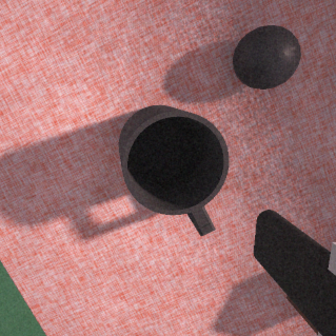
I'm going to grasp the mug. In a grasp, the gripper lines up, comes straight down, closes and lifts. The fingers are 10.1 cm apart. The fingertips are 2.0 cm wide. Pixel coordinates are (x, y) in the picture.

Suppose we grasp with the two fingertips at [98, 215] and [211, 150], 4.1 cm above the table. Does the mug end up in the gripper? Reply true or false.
false
